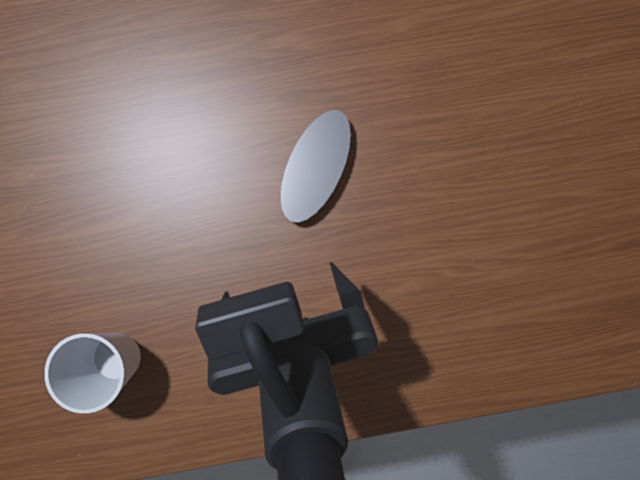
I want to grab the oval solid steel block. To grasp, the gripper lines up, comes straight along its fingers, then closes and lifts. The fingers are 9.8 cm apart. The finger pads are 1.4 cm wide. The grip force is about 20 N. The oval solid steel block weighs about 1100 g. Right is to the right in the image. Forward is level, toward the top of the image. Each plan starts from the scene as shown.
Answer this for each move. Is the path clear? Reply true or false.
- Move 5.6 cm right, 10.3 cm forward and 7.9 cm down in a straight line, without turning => false
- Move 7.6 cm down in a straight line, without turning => true
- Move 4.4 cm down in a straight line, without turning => true
